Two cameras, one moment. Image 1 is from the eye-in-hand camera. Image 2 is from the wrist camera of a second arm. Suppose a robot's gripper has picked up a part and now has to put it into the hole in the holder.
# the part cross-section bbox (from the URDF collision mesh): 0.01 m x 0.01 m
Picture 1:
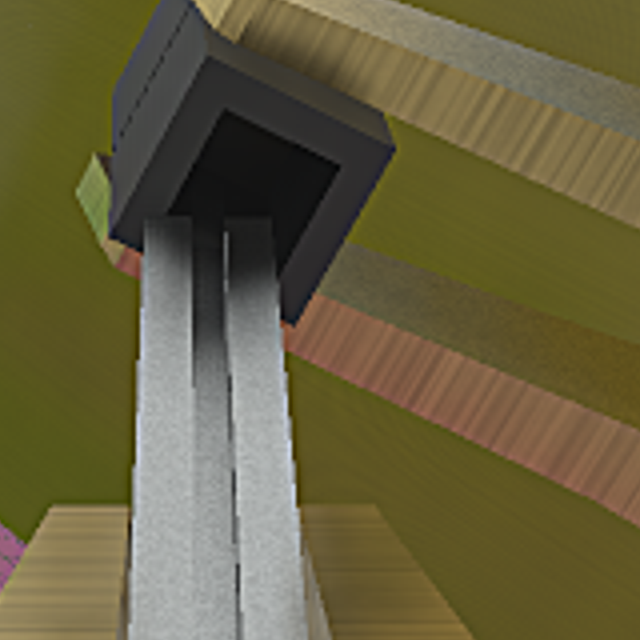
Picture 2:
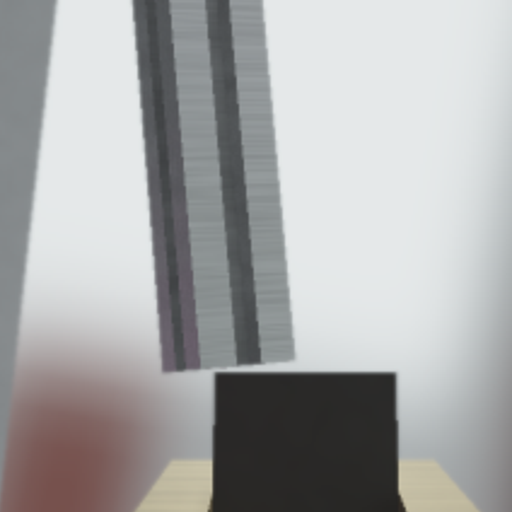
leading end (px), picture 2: x=228, y=367
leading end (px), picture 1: x=206, y=274
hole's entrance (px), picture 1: x=251, y=193
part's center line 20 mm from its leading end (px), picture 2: x=210, y=166
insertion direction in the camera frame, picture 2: [0.00, 0.99, -0.11]
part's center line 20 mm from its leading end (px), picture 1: x=208, y=396

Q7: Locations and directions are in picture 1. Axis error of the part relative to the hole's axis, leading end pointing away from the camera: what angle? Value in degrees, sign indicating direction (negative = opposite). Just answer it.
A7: -5

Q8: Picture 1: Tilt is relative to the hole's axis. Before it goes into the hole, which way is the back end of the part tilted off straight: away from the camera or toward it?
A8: The back end is tilted 5° away from the camera.
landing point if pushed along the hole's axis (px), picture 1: x=205, y=271
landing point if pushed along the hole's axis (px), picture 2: x=228, y=374
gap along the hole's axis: 1 mm
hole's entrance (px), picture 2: x=303, y=374

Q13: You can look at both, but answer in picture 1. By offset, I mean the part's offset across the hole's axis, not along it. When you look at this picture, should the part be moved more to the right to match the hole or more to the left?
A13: right

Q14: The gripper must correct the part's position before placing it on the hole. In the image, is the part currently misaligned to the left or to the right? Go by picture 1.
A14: To the left

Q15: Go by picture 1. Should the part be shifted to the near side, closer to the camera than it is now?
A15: Yes
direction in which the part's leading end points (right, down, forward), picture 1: [0.00, -0.40, 0.92]

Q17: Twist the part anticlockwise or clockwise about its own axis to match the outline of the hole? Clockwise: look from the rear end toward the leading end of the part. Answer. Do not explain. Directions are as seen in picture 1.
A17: clockwise

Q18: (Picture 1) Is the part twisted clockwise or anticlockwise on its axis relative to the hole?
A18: anticlockwise
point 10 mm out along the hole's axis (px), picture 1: x=258, y=236

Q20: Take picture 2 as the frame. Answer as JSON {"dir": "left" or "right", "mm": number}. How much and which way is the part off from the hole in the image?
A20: {"dir": "left", "mm": 7}

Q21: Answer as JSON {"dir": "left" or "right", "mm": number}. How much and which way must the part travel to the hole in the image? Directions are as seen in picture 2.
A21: {"dir": "right", "mm": 7}
